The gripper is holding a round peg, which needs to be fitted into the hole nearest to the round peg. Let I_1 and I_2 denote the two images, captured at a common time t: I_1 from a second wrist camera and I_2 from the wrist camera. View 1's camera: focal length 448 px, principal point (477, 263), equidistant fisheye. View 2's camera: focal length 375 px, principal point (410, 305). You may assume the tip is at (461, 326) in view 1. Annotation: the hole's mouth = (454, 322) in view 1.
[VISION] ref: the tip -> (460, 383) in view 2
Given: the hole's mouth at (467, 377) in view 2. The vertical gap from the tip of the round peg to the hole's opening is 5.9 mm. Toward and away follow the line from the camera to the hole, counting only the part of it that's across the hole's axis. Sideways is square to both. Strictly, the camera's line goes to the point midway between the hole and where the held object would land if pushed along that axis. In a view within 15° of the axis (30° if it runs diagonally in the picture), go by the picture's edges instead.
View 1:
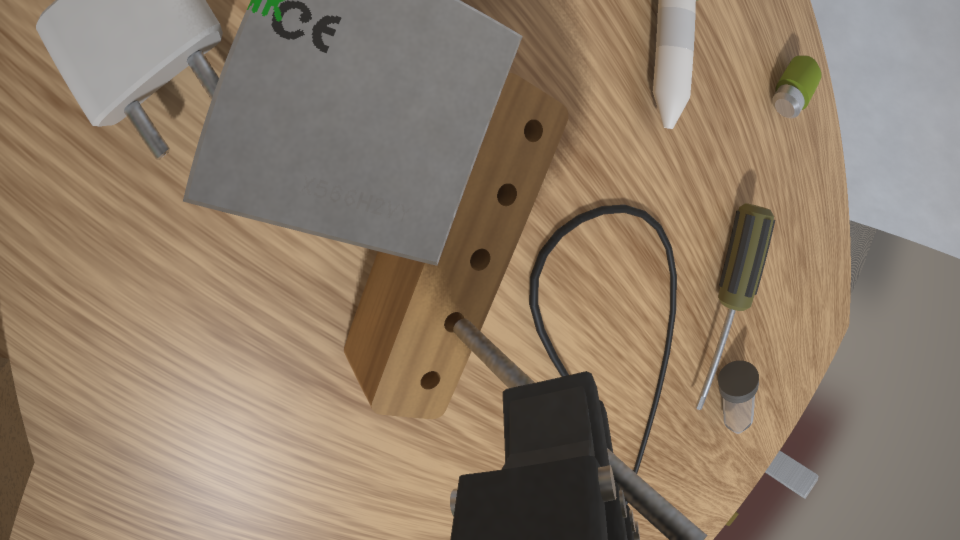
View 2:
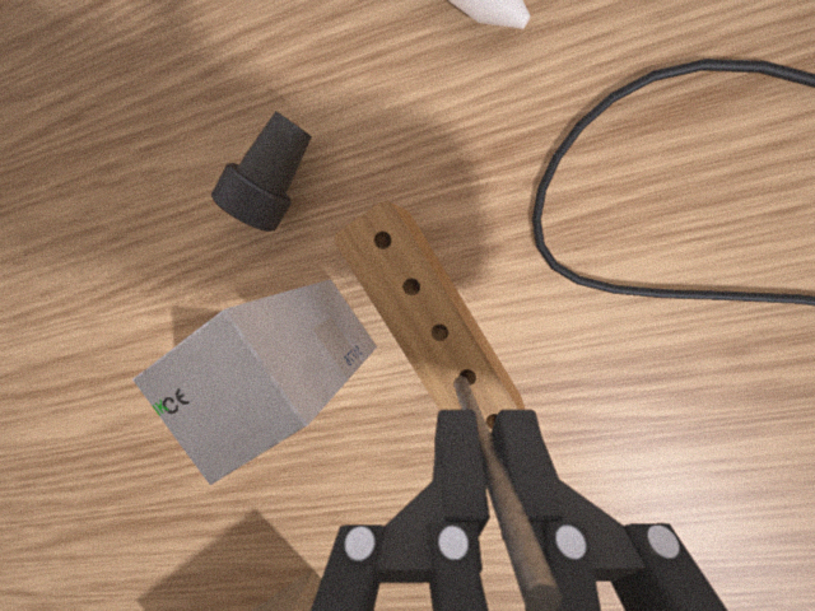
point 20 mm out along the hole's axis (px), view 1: (494, 359)
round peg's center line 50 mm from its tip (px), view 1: (610, 467)
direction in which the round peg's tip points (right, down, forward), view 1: [-0.55, -0.42, 0.72]
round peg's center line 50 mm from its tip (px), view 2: (499, 487)
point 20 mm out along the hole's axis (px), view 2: (466, 403)
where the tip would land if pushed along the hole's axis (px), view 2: (461, 376)
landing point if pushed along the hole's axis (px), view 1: (451, 316)

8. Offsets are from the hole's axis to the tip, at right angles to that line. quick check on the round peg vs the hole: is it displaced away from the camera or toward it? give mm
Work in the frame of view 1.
toward the camera, 2 mm

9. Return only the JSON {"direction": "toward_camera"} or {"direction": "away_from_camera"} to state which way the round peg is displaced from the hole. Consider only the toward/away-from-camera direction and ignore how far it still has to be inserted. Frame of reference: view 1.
{"direction": "toward_camera"}

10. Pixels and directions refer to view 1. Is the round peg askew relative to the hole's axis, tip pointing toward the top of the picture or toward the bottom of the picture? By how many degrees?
up, 1°

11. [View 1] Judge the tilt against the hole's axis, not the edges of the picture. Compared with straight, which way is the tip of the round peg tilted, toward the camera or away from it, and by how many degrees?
Toward the camera, 10°

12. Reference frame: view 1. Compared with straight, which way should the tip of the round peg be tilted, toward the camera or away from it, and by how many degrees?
Away from the camera, 10°
